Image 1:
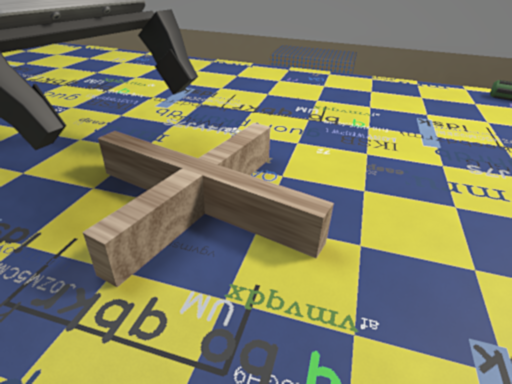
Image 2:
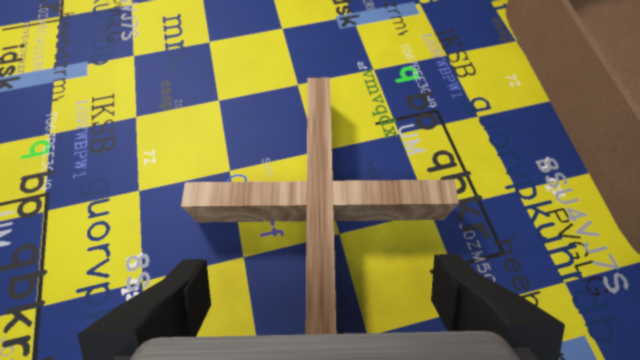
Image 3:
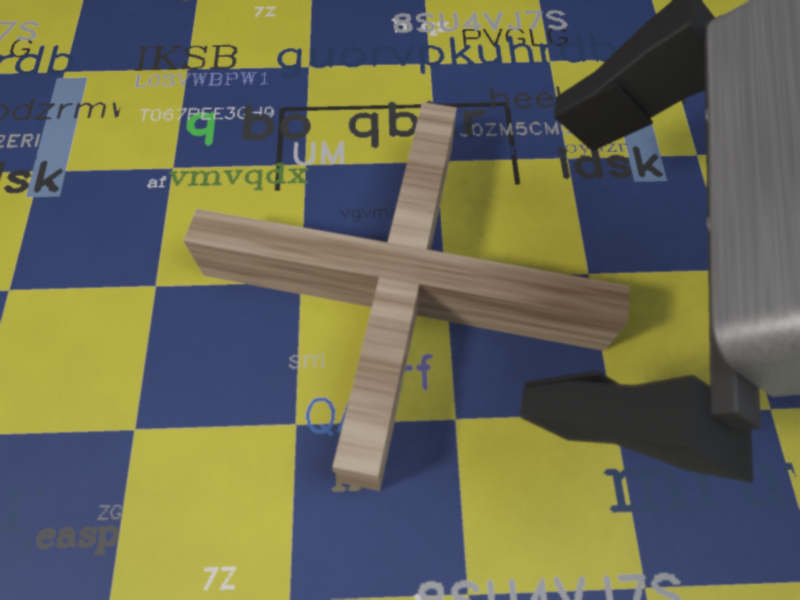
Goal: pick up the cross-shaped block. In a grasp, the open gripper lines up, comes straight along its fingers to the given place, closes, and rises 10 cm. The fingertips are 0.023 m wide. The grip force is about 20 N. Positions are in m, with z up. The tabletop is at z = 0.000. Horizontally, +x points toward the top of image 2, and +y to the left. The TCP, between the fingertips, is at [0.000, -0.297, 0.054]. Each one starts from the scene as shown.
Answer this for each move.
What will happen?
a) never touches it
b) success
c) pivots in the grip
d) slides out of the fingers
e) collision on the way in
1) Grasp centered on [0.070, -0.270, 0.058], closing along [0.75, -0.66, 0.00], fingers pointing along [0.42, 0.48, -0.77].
a
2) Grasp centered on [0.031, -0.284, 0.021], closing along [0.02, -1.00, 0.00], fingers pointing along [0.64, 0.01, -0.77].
b
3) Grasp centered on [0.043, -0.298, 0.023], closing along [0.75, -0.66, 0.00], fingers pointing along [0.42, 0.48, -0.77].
d
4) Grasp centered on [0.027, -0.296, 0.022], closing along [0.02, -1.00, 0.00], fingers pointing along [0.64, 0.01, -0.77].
b
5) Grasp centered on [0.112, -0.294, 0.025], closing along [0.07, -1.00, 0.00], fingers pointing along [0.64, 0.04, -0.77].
b
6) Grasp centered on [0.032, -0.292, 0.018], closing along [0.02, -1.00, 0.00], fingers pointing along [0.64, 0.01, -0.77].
b
